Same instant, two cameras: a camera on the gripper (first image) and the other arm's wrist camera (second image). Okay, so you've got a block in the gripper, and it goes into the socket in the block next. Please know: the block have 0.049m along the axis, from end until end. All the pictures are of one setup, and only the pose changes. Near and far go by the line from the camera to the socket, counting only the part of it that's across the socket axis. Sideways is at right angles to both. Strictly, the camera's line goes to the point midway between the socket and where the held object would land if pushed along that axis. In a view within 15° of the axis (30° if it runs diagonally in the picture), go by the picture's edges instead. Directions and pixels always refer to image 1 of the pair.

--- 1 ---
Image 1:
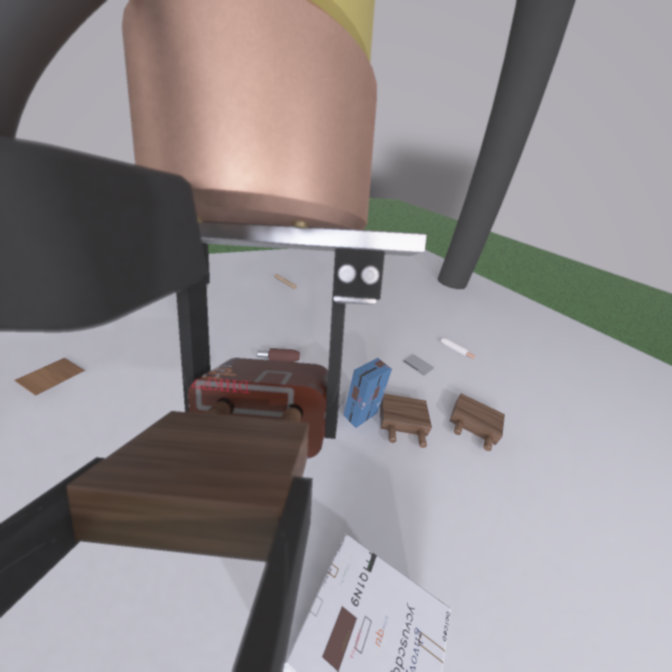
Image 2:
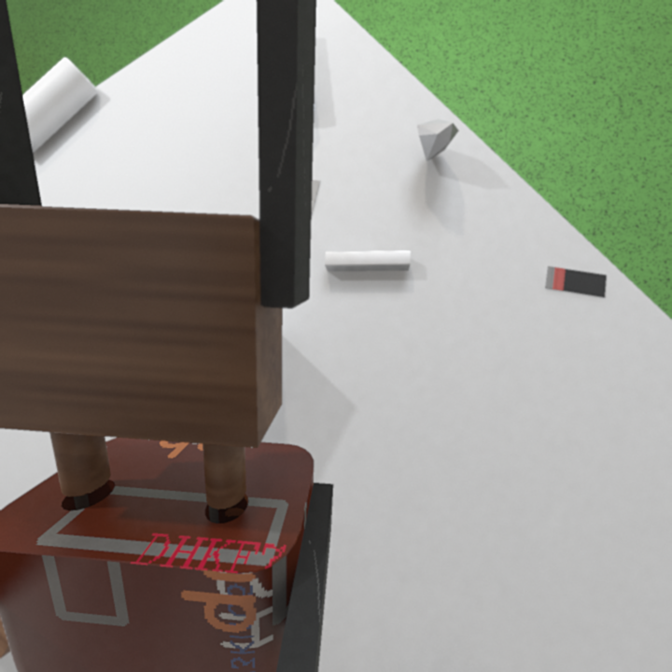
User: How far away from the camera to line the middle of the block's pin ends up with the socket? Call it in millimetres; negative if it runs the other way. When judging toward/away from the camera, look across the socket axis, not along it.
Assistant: 0.0
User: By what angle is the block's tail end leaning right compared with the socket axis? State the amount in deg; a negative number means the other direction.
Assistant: 0
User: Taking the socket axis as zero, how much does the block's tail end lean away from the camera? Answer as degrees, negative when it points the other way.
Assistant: 0
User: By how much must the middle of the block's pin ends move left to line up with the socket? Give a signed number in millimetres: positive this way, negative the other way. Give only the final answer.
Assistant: 0.0
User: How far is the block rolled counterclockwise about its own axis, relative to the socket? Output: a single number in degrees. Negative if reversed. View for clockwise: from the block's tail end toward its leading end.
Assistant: 0
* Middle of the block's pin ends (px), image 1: (257, 412)
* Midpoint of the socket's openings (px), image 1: (259, 409)
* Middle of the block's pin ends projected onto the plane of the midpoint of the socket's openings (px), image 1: (259, 409)
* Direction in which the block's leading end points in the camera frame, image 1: [0.06, -0.20, 0.98]

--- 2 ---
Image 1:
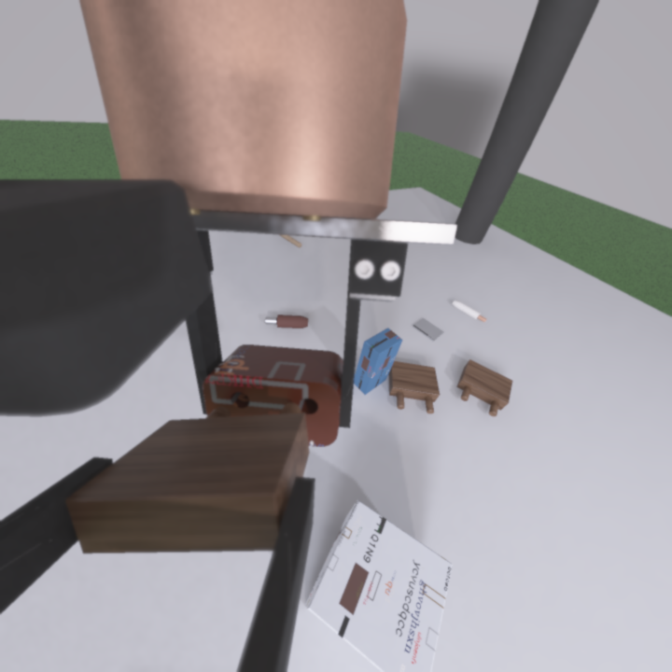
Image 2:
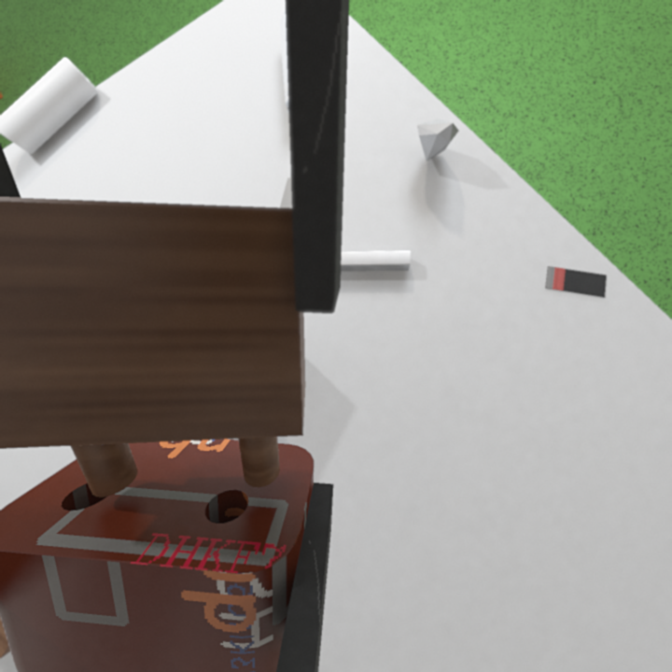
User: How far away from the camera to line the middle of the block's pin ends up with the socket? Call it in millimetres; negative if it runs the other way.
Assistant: -4.3
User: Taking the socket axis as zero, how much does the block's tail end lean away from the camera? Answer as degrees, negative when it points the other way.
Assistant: -10
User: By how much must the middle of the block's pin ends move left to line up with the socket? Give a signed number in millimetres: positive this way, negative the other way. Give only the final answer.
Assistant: -4.3
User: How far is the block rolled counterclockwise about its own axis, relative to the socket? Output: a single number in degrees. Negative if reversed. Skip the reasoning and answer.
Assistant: 9
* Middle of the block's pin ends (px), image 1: (257, 412)
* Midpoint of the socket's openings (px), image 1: (274, 403)
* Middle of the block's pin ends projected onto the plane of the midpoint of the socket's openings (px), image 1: (260, 406)
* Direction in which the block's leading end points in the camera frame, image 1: [0.06, -0.20, 0.98]
